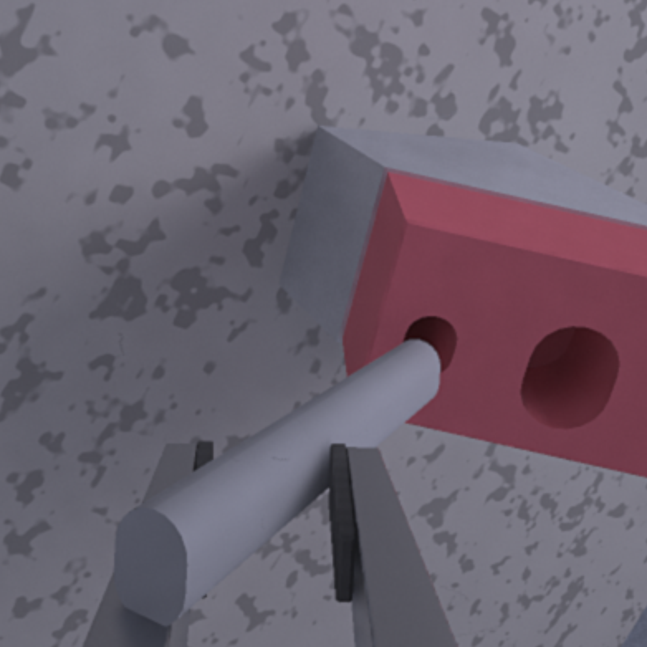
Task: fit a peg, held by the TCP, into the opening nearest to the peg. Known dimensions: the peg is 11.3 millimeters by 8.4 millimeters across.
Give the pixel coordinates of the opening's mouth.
(428, 346)

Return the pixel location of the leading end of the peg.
(416, 371)

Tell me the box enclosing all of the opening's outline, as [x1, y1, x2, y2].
[400, 316, 457, 376]

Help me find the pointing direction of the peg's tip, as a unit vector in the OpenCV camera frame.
[0.49, 0.02, 0.87]

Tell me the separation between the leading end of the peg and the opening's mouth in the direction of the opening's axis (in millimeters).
10.7 mm

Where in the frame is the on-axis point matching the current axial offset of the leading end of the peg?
(438, 375)

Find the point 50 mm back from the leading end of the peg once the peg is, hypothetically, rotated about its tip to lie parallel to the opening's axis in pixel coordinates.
(473, 577)

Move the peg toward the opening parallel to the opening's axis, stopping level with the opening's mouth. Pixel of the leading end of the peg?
(408, 342)

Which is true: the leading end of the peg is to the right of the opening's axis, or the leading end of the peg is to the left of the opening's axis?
left

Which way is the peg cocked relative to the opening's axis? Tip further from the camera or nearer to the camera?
further

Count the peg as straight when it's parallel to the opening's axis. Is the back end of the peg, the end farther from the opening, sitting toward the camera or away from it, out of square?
Toward the camera

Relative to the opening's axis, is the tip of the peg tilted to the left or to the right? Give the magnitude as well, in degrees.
right, 20.3 degrees

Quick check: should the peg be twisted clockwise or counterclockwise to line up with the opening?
clockwise

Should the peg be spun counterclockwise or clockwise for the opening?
Clockwise

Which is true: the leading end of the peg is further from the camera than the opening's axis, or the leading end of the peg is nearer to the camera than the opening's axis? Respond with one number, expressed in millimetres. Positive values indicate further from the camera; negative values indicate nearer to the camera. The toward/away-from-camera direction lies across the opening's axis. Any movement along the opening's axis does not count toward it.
-1.9

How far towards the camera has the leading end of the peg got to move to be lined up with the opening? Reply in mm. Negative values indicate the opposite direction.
-1.9

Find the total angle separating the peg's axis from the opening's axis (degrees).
29.5 degrees
